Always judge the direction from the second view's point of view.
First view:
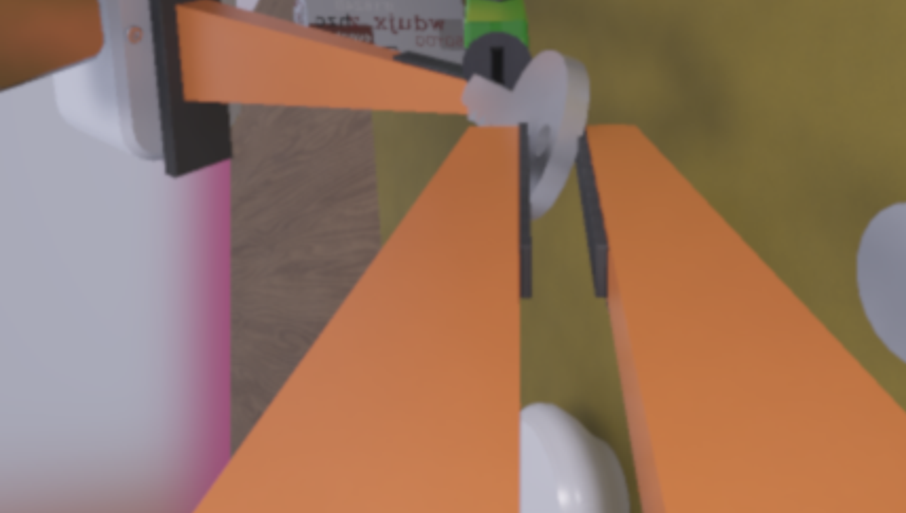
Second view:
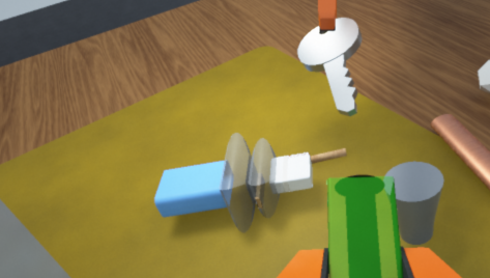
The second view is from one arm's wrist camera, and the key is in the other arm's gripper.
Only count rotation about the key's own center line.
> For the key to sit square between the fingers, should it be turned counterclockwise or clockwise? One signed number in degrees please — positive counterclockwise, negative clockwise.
-20.6
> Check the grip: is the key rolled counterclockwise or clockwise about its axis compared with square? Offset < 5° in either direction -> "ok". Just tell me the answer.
Counterclockwise
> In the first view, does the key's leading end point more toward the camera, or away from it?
Away
